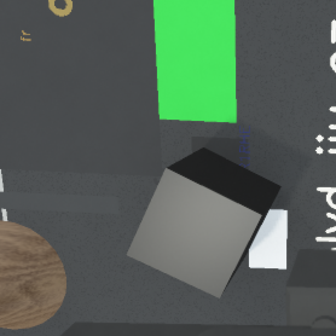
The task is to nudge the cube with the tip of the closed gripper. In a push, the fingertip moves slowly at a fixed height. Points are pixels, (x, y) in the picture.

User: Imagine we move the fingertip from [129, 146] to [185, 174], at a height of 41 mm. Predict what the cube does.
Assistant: It slides, and turns clockwise by about 25° (seen from above).

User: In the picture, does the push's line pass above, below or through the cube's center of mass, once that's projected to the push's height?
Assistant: Above it

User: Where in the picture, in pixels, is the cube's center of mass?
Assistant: [210, 217]

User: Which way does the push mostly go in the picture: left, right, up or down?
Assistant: right
